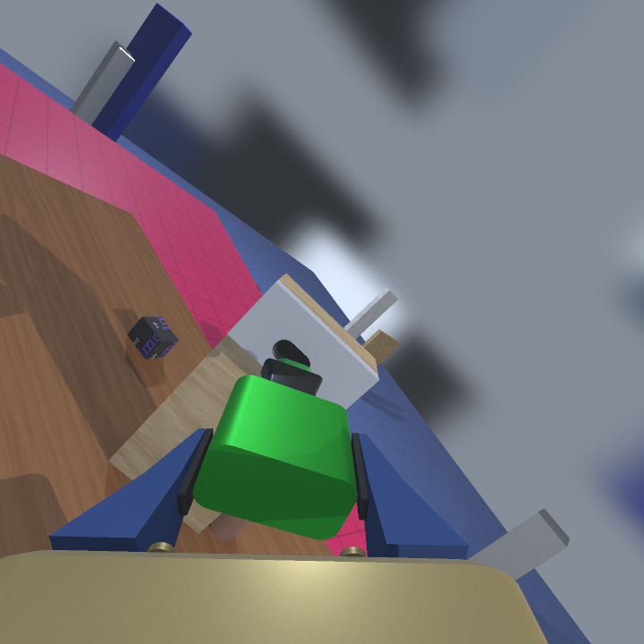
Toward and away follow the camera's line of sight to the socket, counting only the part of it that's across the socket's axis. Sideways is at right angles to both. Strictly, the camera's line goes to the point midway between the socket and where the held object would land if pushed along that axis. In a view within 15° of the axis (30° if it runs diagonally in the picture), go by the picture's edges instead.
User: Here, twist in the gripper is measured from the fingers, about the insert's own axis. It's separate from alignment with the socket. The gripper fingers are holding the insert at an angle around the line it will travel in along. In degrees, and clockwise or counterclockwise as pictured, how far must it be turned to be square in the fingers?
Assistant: 19.5 degrees, counterclockwise
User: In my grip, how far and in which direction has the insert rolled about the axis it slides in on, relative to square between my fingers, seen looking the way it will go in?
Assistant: 19.5° clockwise
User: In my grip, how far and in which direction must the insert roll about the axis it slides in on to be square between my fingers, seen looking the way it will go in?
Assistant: 19.5° counterclockwise
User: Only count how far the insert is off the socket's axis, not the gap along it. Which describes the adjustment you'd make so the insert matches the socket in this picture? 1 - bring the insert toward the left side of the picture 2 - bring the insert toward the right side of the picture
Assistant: 1
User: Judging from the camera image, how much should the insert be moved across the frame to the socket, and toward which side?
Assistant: 2.7 mm toward the left
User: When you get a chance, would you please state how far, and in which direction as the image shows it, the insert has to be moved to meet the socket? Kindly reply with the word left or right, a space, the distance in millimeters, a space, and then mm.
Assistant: left 2.7 mm
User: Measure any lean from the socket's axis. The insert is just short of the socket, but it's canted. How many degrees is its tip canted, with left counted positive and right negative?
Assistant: +6.4°
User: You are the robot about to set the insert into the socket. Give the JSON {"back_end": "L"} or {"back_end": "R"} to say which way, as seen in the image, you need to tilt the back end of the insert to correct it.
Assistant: {"back_end": "L"}
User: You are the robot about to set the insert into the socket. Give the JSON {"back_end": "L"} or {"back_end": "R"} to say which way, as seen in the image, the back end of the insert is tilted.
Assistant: {"back_end": "R"}
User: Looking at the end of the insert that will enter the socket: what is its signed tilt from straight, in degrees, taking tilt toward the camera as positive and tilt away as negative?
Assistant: 3.4°
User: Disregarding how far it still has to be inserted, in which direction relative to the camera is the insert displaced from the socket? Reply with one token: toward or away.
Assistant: away
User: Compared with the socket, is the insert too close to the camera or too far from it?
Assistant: Too far
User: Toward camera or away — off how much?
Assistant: 1.0 mm away from the camera.
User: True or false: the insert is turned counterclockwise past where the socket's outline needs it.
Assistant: True
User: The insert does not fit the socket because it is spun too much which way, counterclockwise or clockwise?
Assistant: counterclockwise
